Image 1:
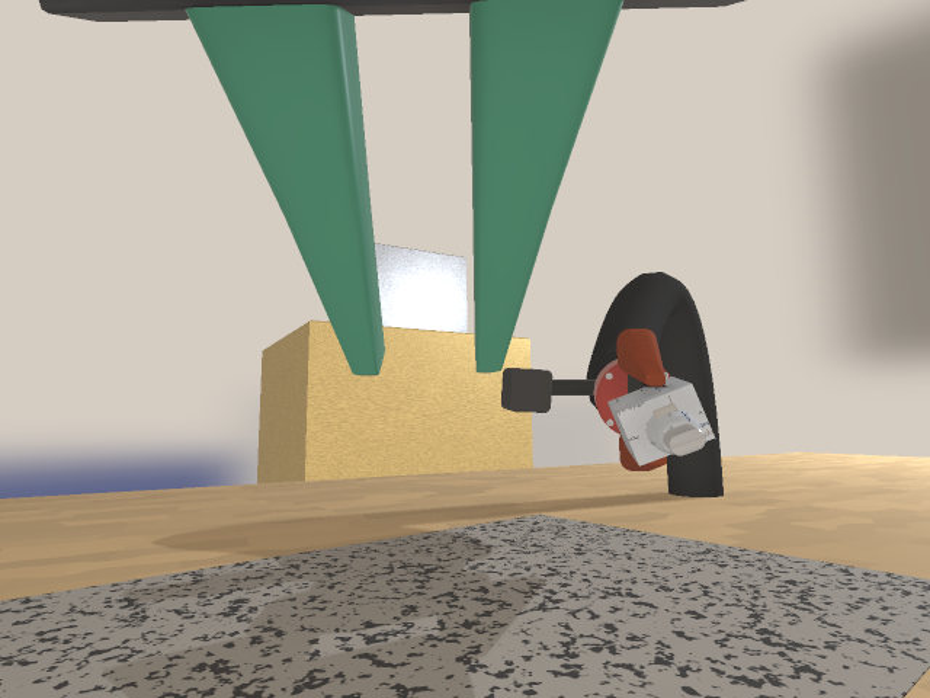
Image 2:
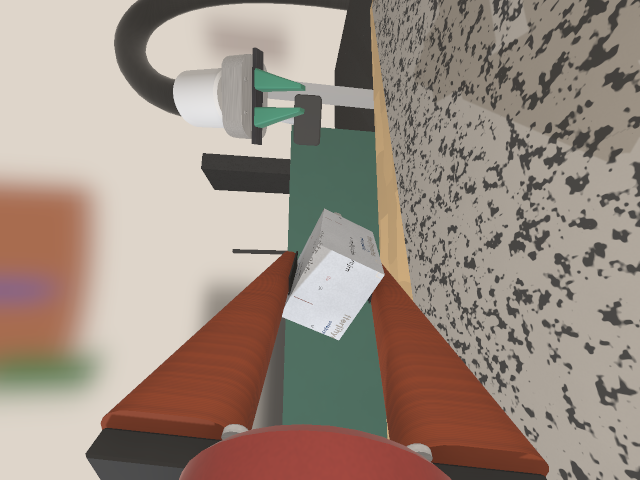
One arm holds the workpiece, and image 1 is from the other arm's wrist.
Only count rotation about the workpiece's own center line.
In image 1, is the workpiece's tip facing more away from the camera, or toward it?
Toward

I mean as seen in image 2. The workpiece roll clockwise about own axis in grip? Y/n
Yes
